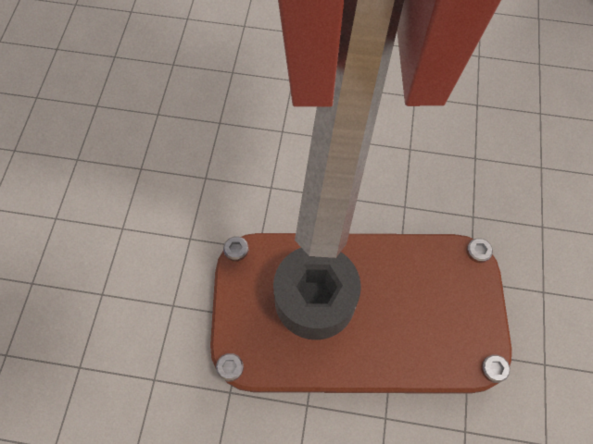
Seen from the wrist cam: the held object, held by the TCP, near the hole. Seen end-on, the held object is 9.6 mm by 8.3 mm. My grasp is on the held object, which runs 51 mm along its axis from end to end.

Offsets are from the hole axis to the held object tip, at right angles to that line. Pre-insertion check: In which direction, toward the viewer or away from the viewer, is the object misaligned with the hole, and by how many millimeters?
Toward the viewer, 4.2 mm

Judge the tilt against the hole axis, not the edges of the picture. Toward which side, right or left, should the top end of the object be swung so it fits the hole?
left

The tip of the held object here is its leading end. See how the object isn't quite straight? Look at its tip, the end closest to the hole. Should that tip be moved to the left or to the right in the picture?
Right

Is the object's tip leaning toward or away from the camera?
It's leaning toward the camera.

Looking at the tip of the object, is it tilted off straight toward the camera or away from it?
Toward
